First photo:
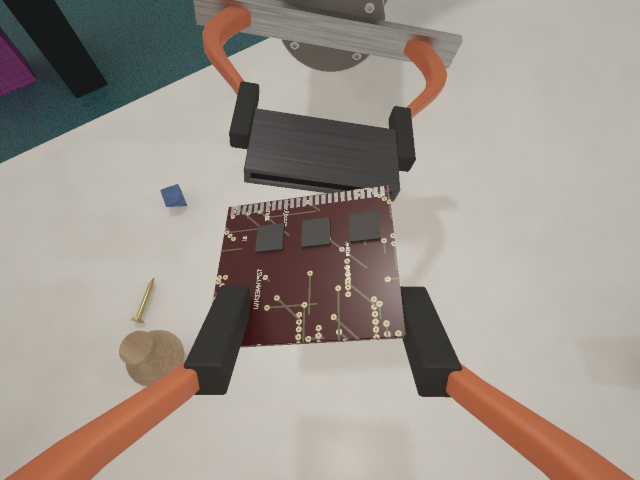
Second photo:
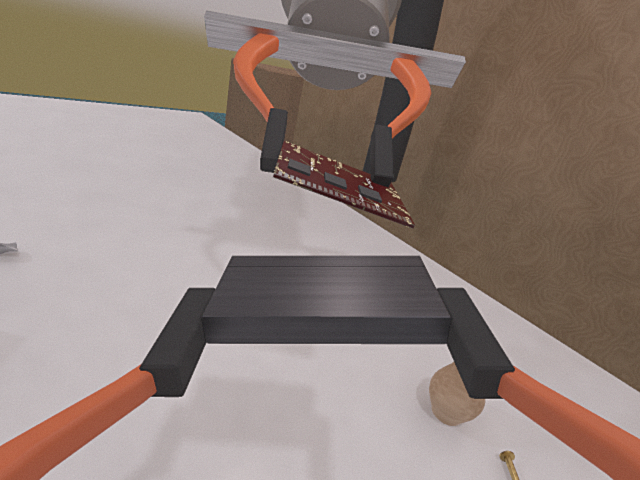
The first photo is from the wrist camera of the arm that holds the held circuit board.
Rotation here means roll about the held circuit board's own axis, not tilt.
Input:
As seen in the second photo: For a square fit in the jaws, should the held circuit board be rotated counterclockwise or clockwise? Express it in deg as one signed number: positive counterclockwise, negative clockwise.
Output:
13
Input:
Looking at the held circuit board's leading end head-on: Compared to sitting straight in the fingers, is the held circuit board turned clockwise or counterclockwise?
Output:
Clockwise
